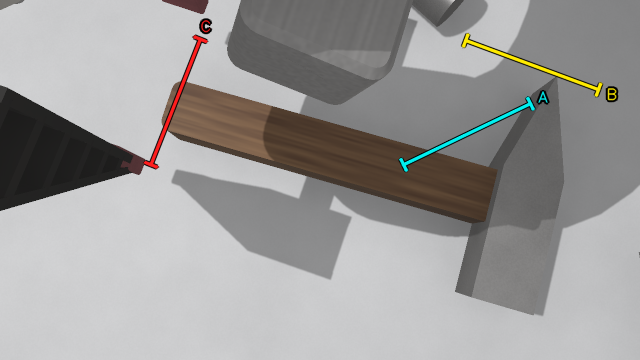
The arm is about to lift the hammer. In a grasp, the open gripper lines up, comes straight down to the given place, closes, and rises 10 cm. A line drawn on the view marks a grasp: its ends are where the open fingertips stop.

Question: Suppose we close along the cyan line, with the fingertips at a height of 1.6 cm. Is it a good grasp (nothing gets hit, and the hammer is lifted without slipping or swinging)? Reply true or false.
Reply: false
